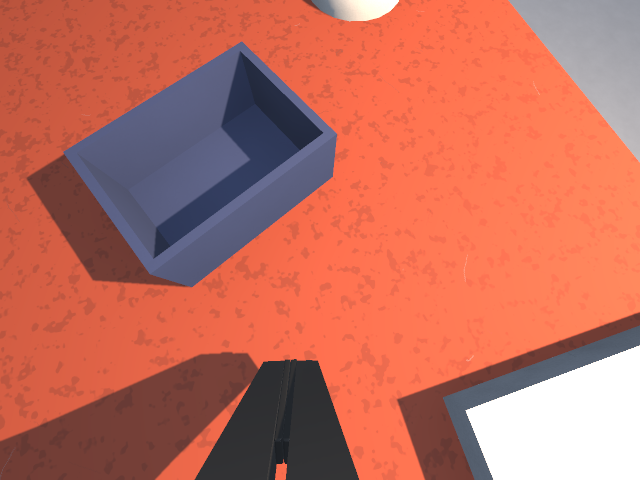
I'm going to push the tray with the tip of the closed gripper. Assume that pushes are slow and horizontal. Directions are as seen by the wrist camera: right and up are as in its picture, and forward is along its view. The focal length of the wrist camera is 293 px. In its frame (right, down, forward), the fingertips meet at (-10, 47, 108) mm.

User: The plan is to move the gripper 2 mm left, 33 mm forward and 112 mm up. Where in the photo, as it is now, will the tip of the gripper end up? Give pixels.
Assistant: (293, 105)

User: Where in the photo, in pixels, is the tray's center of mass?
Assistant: (219, 170)

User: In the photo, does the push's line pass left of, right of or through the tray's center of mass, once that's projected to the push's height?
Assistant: Right of it

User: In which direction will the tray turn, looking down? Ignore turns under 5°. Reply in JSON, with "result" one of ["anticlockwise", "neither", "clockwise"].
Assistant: {"result": "anticlockwise"}
